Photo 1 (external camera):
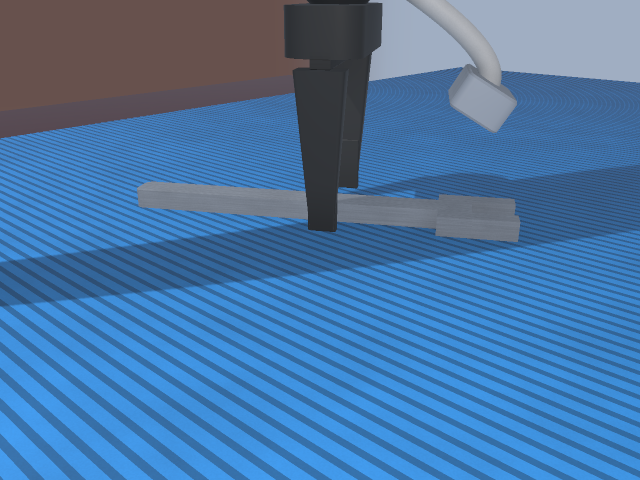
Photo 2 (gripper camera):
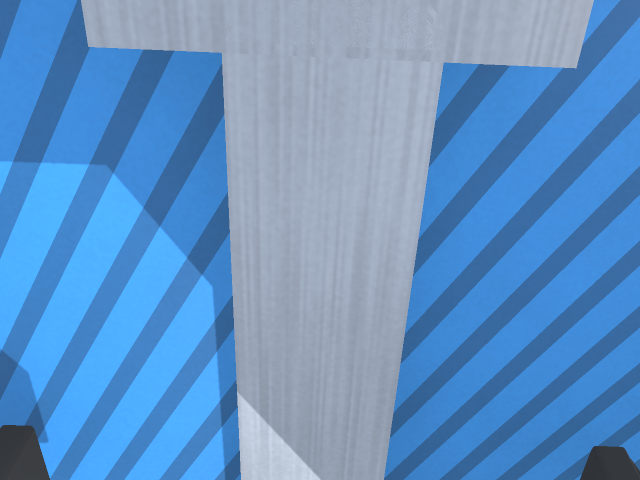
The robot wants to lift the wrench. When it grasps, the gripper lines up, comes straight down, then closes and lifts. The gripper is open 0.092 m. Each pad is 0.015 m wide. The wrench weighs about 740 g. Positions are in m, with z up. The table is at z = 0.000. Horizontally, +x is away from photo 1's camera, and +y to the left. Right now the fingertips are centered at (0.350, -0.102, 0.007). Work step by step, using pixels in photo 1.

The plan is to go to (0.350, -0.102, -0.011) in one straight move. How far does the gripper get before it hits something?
Path of the gripper's tip: (335, 206) to (335, 230)
Height above the table: 0.007 m to -0.011 m
After 0.009 m, a finger hits the table at (336, 241).
Answer: About 0.009 m
